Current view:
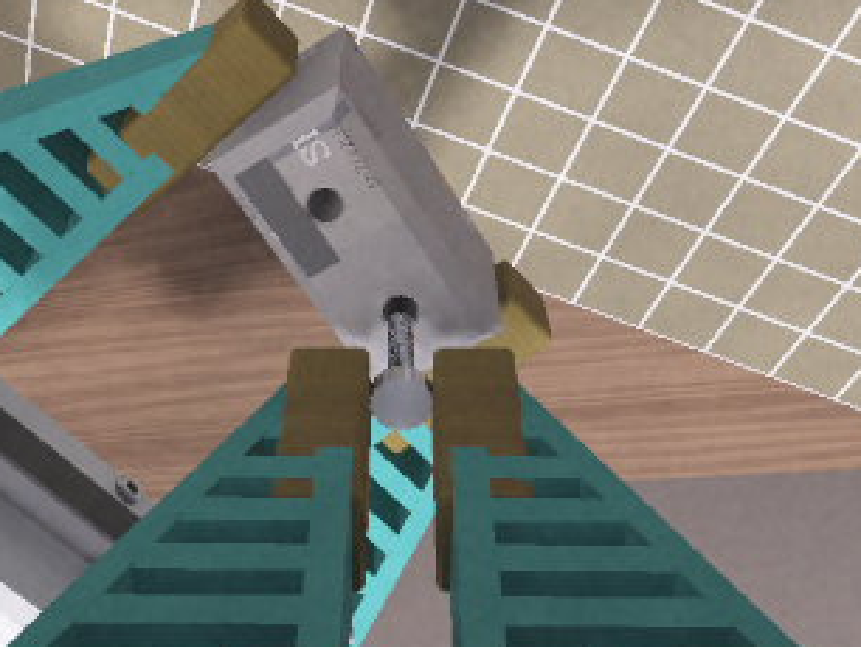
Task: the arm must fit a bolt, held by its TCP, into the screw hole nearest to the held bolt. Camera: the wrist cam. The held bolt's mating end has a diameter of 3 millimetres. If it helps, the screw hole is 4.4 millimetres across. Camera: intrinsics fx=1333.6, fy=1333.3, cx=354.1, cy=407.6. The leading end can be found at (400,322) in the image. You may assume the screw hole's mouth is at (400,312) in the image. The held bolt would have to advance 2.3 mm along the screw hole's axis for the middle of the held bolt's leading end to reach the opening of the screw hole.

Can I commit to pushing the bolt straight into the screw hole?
Yes. It's lined up and straight, so guide it straight in.
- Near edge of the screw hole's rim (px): (400,297)
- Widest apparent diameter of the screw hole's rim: 36 px
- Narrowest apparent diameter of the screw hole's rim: 31 px
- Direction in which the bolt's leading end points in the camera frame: [0.02, -0.56, 0.82]
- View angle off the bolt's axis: 31°
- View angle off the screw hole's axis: 30°
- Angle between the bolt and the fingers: 1°
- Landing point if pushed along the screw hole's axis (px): (400,313)
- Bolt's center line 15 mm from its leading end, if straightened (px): (400,390)
